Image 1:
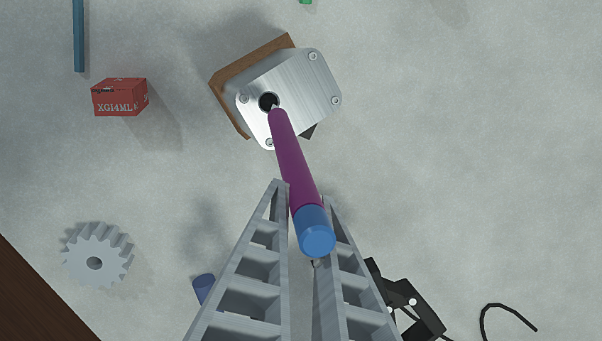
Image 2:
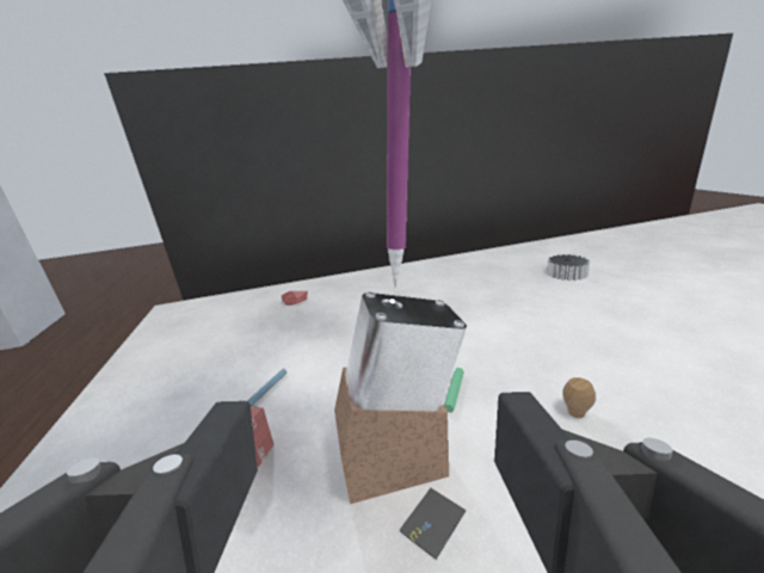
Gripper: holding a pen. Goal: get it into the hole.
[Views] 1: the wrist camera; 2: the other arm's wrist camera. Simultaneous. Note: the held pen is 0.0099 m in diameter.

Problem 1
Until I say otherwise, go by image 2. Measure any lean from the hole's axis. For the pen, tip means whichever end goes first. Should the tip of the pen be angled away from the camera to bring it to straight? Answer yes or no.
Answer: no
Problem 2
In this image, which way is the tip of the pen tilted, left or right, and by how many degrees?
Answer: Right, 11 degrees
